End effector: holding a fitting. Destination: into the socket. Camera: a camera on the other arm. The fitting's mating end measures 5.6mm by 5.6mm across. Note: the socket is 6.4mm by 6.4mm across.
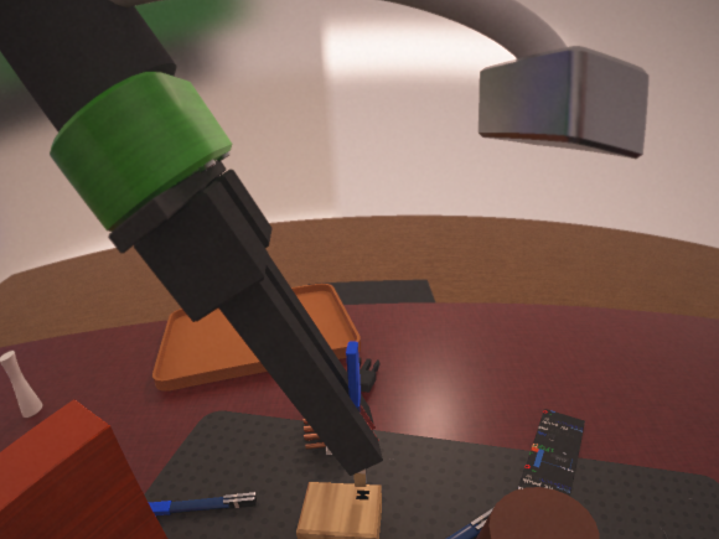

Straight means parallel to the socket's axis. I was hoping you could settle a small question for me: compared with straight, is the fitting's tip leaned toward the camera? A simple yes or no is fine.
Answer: No
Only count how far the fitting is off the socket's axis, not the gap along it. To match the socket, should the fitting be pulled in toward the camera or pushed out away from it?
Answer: Pulled in
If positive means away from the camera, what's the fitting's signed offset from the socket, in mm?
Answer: +1.6 mm
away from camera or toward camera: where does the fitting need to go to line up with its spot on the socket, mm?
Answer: toward camera, 1.6 mm
